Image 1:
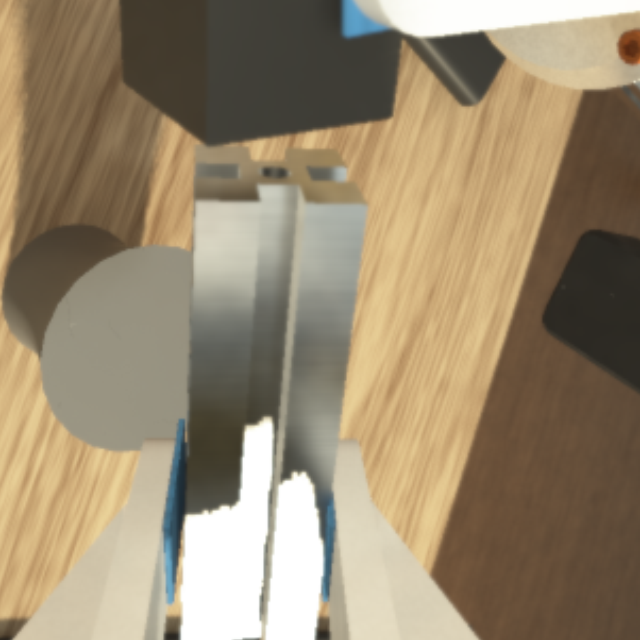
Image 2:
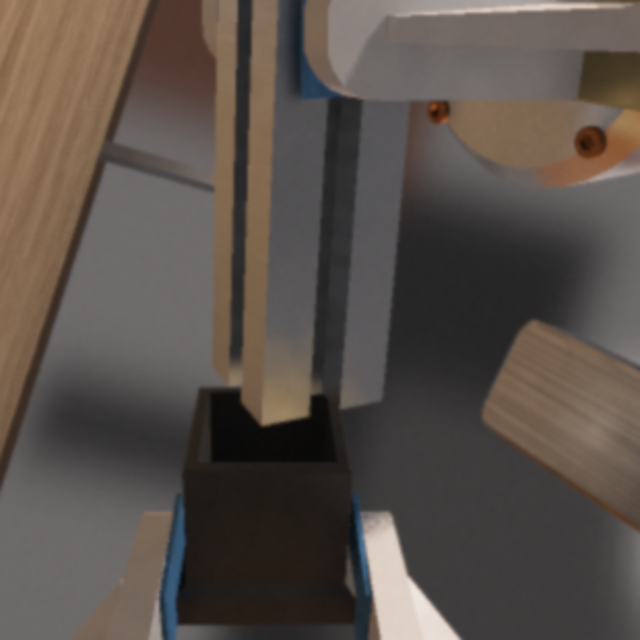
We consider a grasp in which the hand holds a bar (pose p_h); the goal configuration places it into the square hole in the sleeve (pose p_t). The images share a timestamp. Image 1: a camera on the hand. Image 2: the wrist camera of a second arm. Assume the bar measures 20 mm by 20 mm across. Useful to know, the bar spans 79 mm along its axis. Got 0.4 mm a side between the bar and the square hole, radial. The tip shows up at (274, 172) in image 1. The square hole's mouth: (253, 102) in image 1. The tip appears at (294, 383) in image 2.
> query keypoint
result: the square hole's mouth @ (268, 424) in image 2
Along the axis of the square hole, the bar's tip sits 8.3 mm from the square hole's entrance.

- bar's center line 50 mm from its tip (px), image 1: (252, 478)
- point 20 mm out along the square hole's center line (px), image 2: (269, 311)
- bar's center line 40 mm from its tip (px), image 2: (307, 126)
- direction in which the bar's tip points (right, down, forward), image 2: [-0.05, 0.95, 0.30]
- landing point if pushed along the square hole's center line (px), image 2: (292, 428)
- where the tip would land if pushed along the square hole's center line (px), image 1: (277, 110)
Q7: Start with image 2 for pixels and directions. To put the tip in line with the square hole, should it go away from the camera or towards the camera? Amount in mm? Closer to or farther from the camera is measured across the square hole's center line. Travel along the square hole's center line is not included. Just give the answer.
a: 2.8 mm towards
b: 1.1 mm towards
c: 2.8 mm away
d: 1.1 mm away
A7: d
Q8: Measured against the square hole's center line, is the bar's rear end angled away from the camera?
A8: yes
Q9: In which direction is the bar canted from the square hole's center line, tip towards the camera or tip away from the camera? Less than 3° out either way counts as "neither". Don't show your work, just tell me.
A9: neither
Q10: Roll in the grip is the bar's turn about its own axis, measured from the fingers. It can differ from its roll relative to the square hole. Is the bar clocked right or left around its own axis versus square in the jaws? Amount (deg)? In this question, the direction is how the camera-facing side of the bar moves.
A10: left, 5°
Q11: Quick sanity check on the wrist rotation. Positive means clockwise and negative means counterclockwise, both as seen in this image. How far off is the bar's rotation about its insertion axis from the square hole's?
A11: -25°
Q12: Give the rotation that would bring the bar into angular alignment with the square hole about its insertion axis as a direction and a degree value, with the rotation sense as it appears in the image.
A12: clockwise 25 deg
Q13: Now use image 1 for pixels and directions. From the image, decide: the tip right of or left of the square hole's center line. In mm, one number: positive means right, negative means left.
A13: +3.1
